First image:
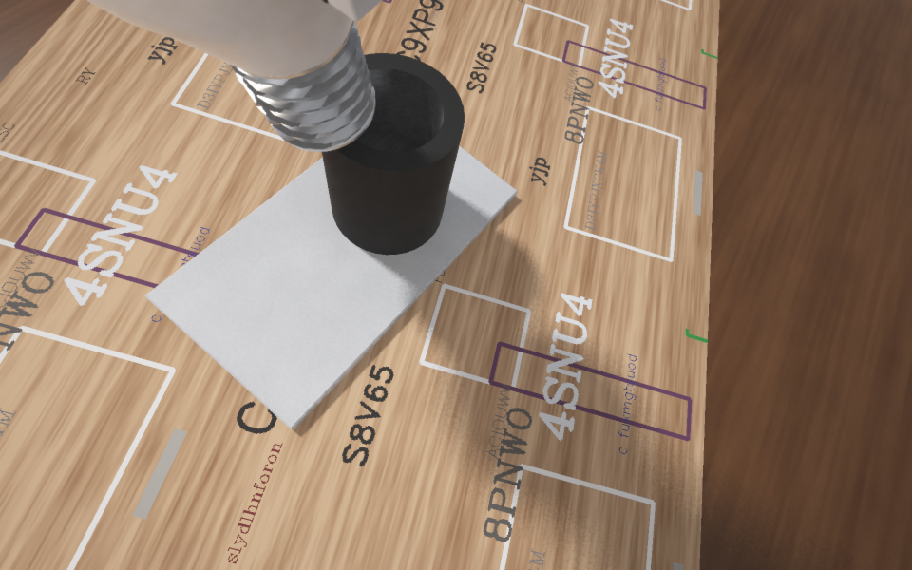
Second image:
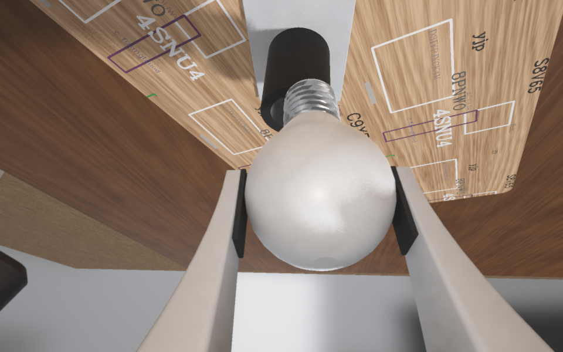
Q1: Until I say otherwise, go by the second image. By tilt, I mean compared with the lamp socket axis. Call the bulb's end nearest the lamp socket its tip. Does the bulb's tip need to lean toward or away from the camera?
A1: It needs to lean toward the camera.
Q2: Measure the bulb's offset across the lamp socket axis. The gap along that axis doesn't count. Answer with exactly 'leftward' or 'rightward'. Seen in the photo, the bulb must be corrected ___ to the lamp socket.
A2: leftward
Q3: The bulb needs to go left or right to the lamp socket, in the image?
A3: Left
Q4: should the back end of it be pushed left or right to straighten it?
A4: left
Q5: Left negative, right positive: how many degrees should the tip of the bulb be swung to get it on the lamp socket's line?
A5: 4°
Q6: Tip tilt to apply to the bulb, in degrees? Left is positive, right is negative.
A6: -4°
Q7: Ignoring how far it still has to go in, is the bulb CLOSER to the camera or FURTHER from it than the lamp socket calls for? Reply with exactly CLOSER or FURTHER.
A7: CLOSER
